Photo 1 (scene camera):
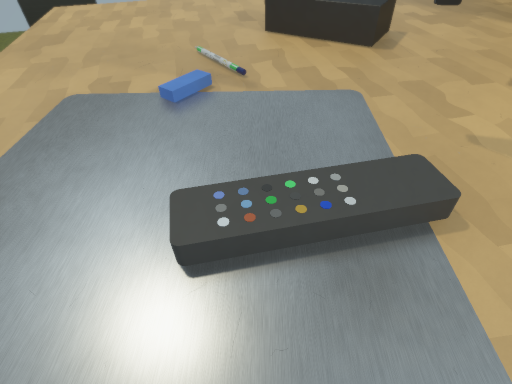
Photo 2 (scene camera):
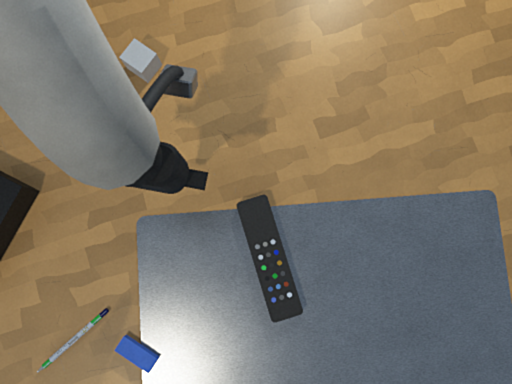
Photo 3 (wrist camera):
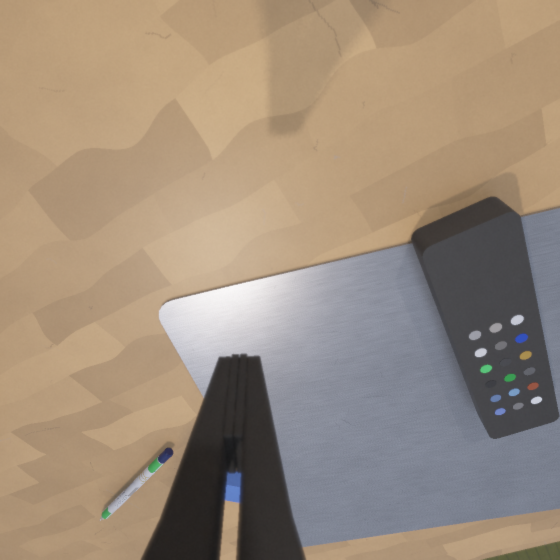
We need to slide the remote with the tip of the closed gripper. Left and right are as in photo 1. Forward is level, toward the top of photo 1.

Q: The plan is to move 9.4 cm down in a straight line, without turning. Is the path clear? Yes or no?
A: Yes
